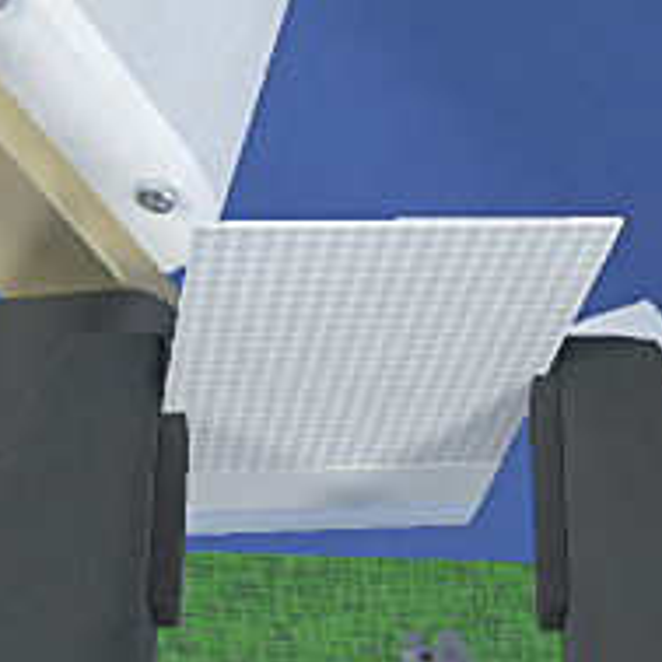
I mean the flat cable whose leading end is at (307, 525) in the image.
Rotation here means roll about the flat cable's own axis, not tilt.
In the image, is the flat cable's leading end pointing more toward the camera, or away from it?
Away
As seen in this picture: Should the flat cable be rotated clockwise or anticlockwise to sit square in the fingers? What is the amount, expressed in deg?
7° clockwise
